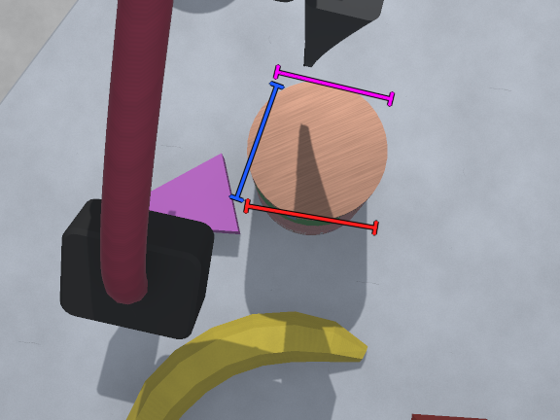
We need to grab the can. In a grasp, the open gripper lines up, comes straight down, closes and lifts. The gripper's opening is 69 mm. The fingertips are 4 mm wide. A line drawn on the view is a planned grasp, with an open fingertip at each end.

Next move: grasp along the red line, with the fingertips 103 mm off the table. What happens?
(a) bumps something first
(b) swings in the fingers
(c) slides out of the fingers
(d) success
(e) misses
c
